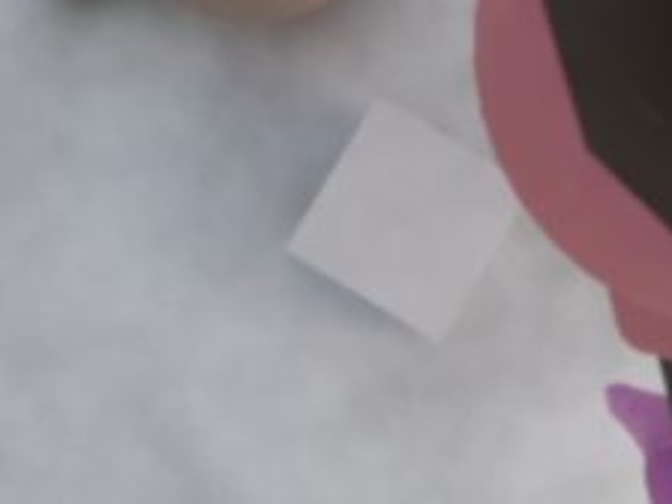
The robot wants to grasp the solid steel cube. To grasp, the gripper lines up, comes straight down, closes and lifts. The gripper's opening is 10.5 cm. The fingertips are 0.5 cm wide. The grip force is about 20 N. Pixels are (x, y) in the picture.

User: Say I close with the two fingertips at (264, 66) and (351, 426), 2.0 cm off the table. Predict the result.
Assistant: It slips out as the fingers close.
